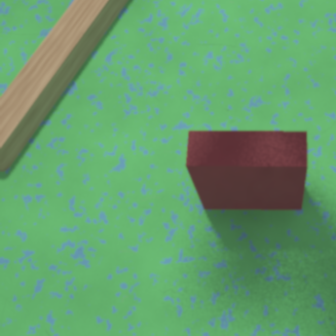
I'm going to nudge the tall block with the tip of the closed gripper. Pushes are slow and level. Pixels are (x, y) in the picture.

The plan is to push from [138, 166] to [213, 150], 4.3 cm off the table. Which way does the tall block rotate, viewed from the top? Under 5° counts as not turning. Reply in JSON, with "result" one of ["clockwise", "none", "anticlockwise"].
{"result": "clockwise"}
